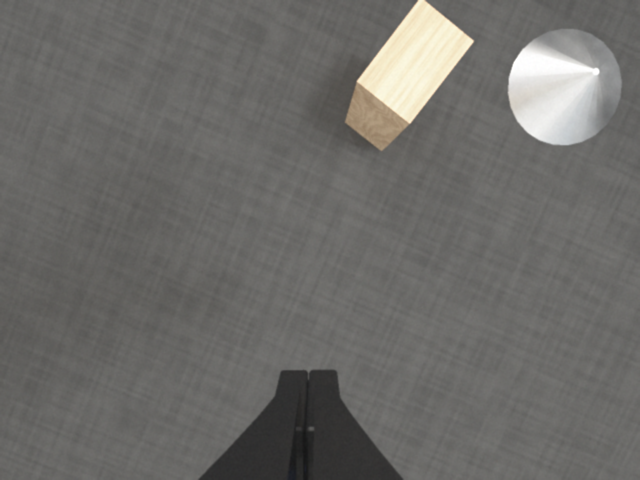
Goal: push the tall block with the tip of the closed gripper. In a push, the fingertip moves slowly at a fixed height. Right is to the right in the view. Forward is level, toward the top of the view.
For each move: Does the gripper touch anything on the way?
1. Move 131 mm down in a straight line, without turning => No.
